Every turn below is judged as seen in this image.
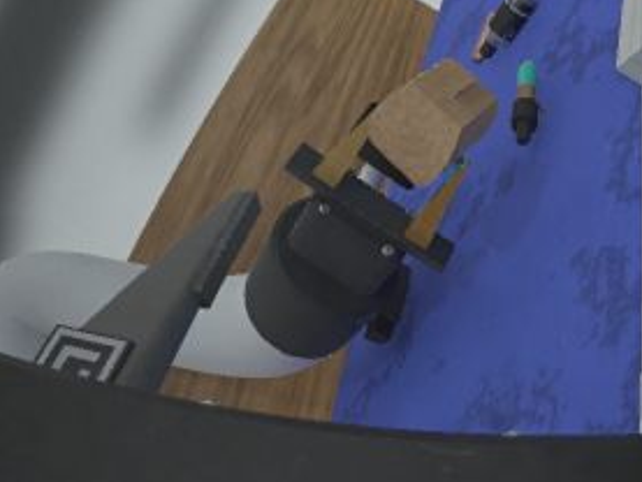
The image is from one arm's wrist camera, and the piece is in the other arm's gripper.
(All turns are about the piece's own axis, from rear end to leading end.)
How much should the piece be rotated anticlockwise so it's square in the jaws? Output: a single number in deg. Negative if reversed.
+14
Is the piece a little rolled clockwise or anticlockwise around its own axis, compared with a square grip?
Clockwise
